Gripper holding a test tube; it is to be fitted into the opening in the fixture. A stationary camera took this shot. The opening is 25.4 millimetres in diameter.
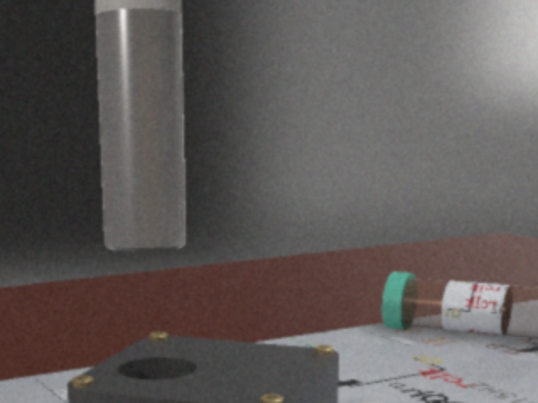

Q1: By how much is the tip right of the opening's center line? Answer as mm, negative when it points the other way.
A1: -2
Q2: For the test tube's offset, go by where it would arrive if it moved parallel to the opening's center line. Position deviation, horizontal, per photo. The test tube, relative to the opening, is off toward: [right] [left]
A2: Left
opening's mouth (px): (157, 368)
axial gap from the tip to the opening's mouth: 38 mm
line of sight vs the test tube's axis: 85°
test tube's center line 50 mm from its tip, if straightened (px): (139, 73)
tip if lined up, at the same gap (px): (153, 247)
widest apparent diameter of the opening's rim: 80 px
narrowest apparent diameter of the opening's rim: 22 px
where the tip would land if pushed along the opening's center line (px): (149, 368)
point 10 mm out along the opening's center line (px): (156, 337)
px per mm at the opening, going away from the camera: 0.9
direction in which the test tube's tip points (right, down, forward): [0.02, 0.97, 0.24]
